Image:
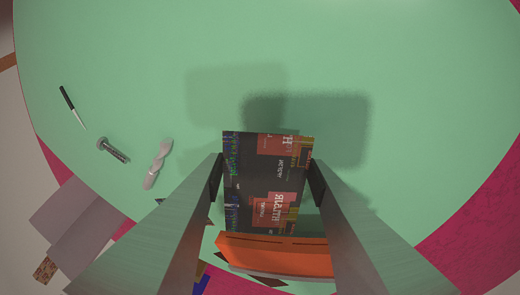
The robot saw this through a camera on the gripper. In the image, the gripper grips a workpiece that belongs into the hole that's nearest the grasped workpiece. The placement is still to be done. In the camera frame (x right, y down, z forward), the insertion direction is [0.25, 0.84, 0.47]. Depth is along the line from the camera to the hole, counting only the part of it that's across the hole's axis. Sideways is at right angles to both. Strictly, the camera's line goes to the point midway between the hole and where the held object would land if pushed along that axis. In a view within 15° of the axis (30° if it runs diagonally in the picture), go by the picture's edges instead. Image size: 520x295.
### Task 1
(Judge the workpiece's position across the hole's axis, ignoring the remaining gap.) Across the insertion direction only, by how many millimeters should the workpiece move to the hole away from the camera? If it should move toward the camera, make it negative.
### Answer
+8 mm
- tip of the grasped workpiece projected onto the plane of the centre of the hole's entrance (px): (263, 243)
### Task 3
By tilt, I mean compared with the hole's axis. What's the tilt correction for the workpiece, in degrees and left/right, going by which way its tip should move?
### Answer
18° right
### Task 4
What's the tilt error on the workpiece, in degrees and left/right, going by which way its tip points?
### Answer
18° left
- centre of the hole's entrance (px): (252, 240)
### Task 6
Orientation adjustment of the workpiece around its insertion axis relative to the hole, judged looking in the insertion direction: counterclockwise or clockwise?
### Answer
clockwise
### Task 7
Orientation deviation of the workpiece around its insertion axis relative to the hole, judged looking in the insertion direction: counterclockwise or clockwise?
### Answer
counterclockwise
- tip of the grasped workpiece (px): (259, 233)
